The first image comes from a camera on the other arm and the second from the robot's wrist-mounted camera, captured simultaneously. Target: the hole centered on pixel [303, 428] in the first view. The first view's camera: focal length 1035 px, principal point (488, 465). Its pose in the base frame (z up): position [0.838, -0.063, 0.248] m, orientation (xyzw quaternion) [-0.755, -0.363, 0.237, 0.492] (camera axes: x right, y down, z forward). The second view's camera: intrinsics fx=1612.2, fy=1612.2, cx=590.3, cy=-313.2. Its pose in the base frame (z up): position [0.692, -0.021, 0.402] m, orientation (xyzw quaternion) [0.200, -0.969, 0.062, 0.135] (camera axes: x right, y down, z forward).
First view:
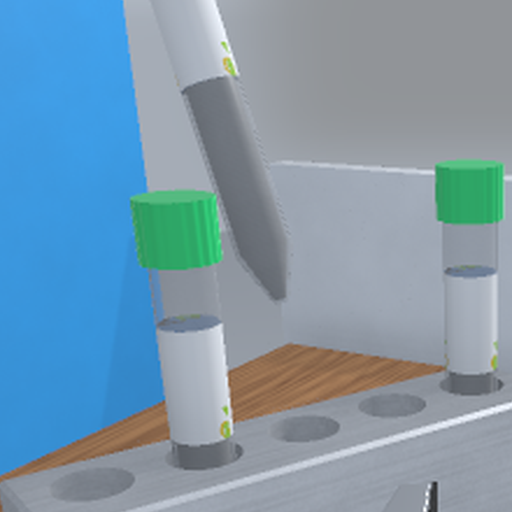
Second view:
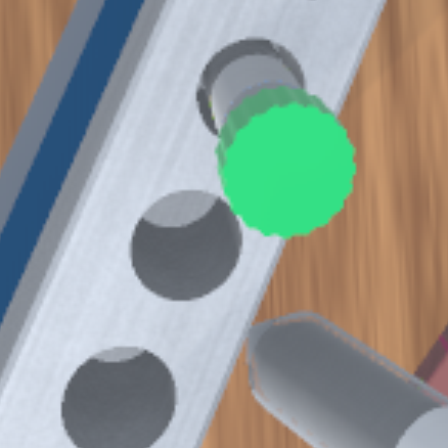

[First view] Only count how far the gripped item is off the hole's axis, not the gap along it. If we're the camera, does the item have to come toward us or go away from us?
toward us

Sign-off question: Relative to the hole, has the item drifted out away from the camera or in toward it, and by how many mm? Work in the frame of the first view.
Out away from the camera, 9 mm

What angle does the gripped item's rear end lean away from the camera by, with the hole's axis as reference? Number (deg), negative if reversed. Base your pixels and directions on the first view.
14

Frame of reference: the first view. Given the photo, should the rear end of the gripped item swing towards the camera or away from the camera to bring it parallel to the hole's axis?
Towards
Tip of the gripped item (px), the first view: (281, 303)
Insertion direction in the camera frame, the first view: [0.00, 0.92, 0.40]
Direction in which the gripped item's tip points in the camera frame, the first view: [0.28, 0.94, 0.21]
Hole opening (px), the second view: (186, 245)
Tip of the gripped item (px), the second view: (257, 335)
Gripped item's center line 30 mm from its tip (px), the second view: (372, 418)
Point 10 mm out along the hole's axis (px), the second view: (190, 265)
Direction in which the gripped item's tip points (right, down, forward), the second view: [-0.59, 0.02, 0.81]
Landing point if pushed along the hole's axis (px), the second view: (241, 278)
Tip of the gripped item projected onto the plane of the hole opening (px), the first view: (291, 414)
